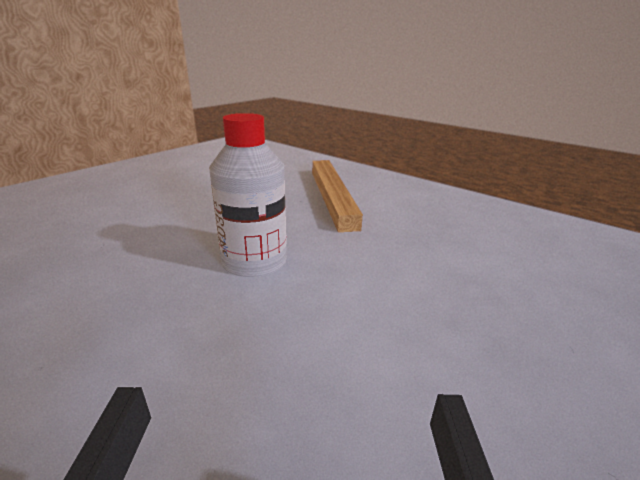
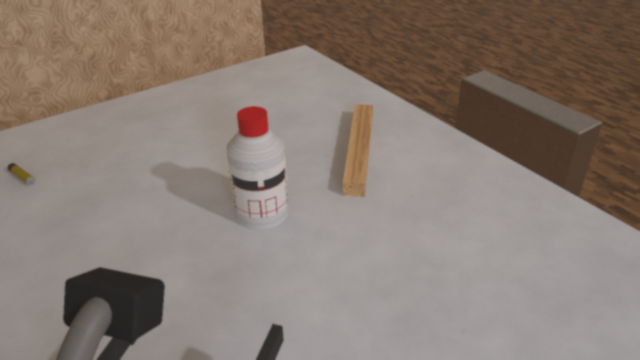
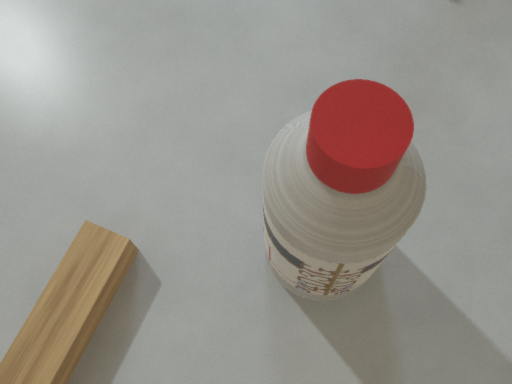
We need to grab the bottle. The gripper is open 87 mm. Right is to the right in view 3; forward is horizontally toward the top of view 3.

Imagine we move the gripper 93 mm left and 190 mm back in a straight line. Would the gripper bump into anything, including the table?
Yes.
